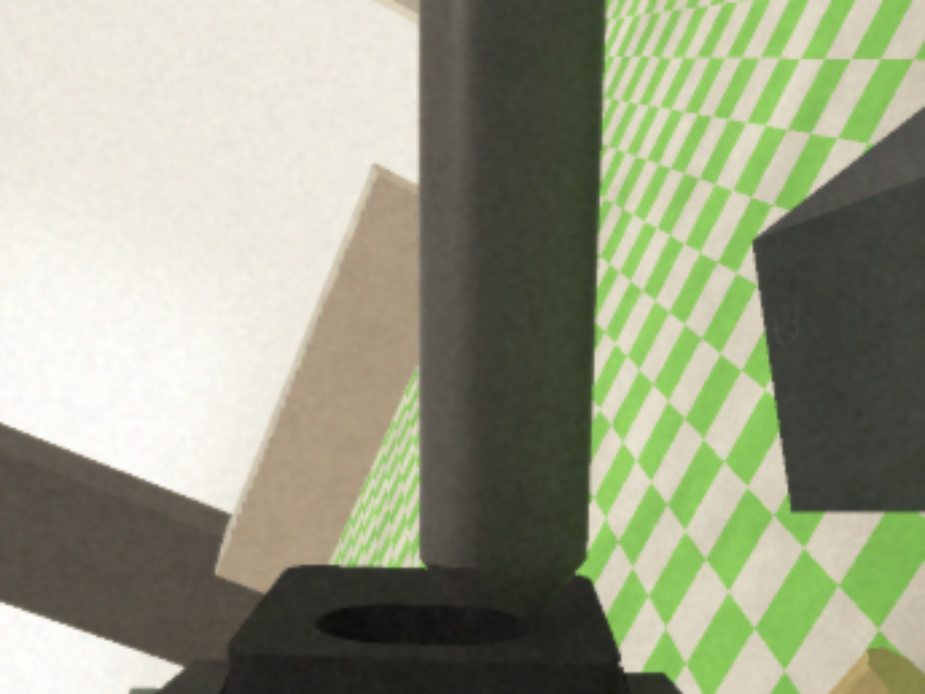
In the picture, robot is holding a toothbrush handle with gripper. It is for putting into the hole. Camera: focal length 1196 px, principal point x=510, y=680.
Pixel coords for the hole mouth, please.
x=423, y=623

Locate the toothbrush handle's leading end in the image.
x=503, y=599

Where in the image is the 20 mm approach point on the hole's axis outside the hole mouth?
x=426, y=407

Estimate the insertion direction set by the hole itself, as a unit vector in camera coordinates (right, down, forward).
[-0.04, 0.95, 0.30]

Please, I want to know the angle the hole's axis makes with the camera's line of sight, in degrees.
75

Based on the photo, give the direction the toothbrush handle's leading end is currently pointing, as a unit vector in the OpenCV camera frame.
[-0.02, 0.96, 0.26]

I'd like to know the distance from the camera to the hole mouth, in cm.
11.3 cm

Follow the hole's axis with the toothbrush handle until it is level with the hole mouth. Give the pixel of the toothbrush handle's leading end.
x=502, y=628

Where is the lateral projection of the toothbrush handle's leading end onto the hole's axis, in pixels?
x=423, y=595

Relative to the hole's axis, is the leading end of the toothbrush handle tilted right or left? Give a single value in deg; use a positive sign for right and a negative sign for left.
+1

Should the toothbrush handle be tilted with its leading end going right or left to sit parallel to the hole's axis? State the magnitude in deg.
1 degree left

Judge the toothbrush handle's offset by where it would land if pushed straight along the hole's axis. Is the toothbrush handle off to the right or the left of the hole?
It's off to the right.

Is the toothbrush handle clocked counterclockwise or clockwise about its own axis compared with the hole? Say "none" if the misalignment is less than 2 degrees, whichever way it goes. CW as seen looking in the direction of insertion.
counterclockwise

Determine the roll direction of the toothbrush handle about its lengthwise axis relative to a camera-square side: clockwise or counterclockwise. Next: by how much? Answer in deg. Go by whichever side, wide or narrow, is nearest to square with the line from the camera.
19 degrees counterclockwise

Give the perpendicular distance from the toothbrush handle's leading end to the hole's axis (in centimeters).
0.75
